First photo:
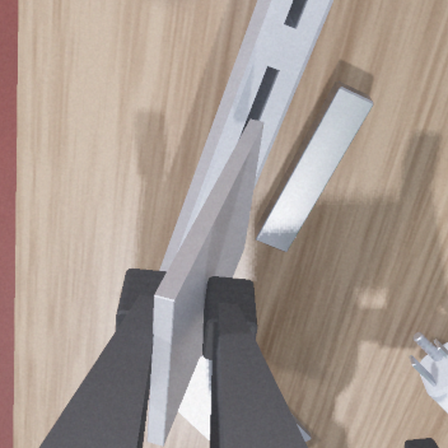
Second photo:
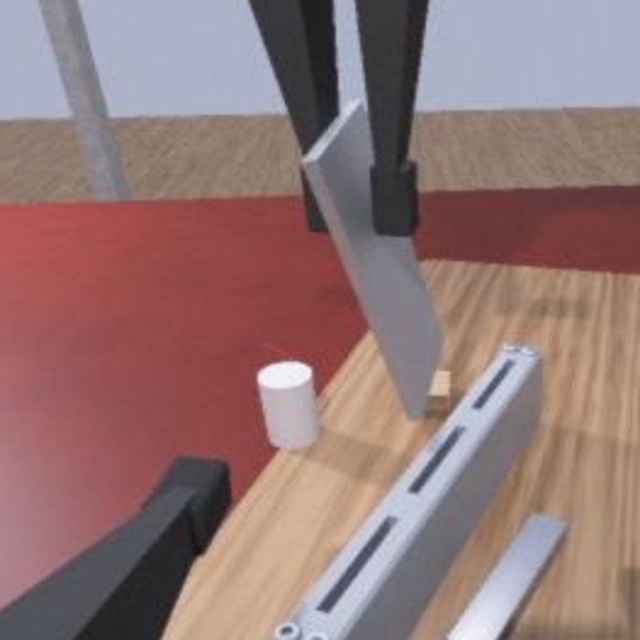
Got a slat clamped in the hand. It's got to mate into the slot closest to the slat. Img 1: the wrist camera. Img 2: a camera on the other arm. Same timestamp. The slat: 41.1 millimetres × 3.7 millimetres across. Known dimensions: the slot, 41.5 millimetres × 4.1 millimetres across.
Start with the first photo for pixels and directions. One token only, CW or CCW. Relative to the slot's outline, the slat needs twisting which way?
CW

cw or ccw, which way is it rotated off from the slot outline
ccw

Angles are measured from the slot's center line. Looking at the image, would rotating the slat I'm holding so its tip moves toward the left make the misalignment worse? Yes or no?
No

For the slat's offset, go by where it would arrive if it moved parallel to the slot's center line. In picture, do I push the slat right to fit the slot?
Yes

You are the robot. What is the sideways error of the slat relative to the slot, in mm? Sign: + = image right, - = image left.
-2 mm

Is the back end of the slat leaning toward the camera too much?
No

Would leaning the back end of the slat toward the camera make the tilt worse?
No

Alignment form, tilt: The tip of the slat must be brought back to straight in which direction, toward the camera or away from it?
The tip must be brought back 4° away from the camera.

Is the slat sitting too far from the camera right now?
Yes

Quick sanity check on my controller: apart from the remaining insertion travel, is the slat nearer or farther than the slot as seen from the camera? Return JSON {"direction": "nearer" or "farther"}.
{"direction": "farther"}
